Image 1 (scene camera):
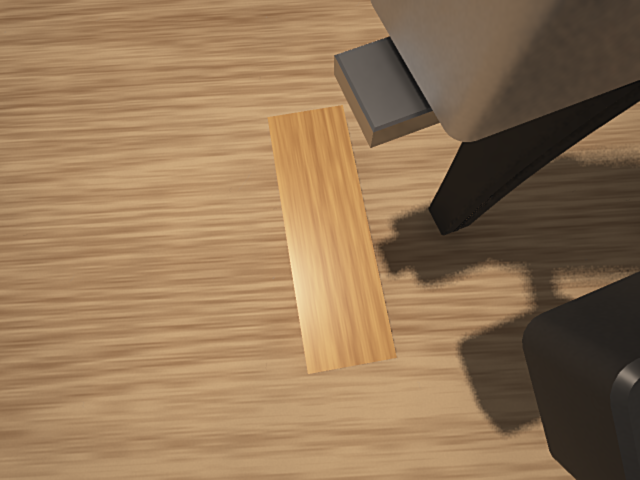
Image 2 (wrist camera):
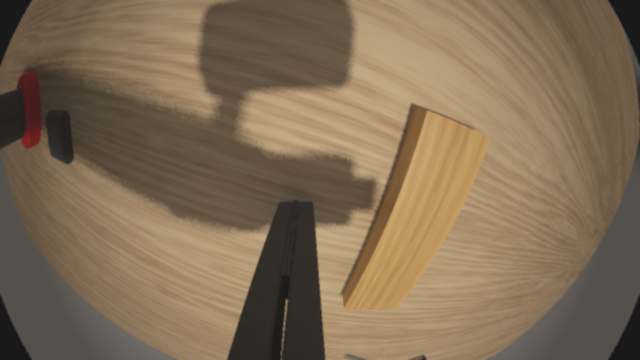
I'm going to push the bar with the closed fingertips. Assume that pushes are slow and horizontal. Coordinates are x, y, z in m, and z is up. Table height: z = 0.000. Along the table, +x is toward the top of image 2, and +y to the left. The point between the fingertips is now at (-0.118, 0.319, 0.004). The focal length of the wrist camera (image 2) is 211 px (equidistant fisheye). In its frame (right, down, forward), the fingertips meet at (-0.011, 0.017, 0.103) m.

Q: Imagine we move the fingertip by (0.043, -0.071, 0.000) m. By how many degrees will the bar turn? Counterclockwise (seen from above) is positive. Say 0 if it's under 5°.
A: -19

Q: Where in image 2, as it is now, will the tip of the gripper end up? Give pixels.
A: (446, 131)
